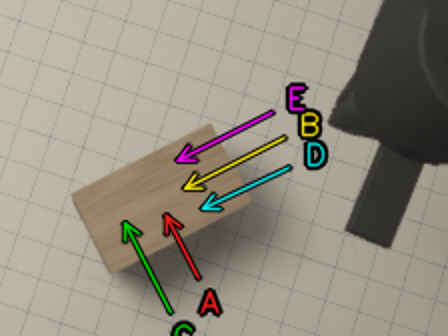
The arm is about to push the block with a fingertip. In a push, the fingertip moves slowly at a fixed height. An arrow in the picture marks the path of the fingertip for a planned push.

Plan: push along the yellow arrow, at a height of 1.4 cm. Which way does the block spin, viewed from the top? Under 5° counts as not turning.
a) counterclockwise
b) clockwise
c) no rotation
c
